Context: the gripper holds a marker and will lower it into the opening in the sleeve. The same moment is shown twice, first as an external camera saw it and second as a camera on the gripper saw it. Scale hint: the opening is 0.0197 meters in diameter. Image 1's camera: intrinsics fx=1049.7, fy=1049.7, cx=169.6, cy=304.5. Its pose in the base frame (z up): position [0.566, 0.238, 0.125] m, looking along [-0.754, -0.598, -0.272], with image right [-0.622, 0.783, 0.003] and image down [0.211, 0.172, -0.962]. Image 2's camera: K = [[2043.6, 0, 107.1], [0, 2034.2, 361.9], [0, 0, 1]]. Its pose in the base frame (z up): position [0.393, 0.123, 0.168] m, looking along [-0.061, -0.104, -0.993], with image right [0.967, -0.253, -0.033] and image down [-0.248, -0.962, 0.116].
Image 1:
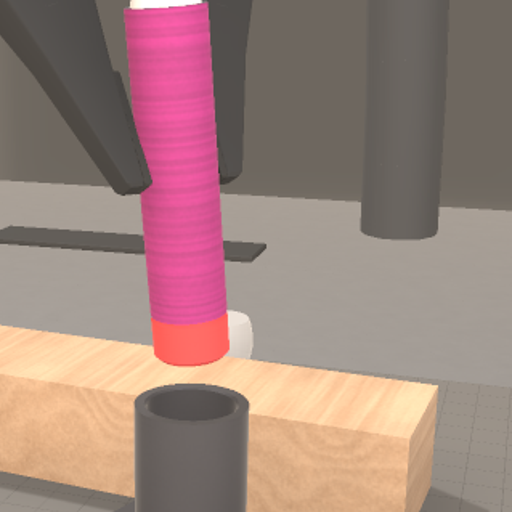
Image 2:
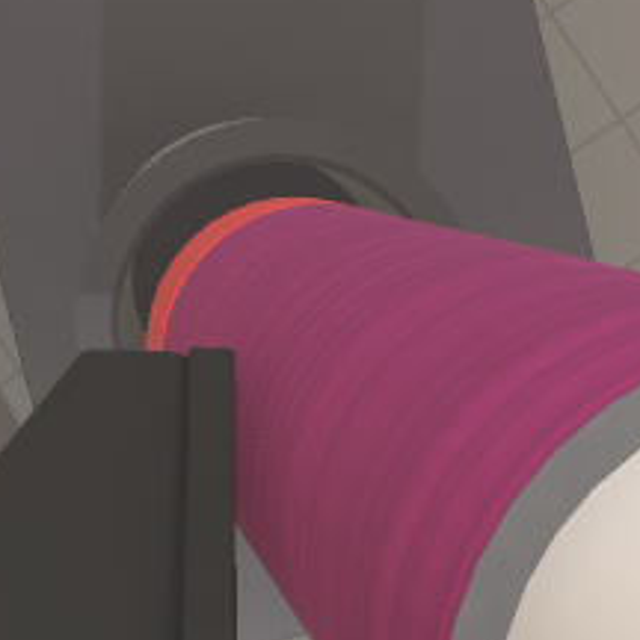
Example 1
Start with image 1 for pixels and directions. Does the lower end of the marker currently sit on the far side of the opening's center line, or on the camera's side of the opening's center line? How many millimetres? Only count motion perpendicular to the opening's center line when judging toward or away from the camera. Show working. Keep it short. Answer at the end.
Leading end at [192, 353], opening at [191, 403]
Gap along the axis ≈ 11.2 mm
Pushed straight in, it lands at [191, 403]
Its miss has a component of 0.0 px towards the camera
Scale that way ≈ 1.67 px/mm
Offset = 0.0 / 1.67 = 0.0 mm
Final answer: 0.0 mm
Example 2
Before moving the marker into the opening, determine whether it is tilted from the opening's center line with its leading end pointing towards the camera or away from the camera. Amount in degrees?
away, 3 deg
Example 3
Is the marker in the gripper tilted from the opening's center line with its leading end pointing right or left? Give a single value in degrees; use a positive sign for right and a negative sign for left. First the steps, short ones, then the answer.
Leading end at [192, 353]
50 mm back along its center line: [174, 120]
If it were straight, that would be at [194, 118]
The difference has a component of 19.8 px left
At about 5.0 px/mm, that's 19.8 / 5.0 = 4.0 mm
Its tail end leans asin(4.0 / 50) = 5° that way, so its leading end points right
Final answer: 5
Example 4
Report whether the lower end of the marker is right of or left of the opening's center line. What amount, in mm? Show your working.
Leading end at [192, 353], opening at [191, 403]
Gap along the axis ≈ 11.2 mm
Pushed straight in, it lands at [191, 403]
Its miss has a component of 0.0 px right
Scale that way ≈ 4.61 px/mm
Offset = 0.0 / 4.61 = 0.0 mm
Final answer: 0.0 mm
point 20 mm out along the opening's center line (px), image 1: [192, 314]
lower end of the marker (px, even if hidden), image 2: [289, 341]
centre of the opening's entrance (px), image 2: [279, 322]
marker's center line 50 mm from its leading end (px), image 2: [533, 511]
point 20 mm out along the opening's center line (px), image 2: [299, 359]
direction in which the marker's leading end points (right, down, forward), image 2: [-0.07, -0.12, 0.99]
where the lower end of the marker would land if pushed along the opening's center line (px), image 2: [279, 321]
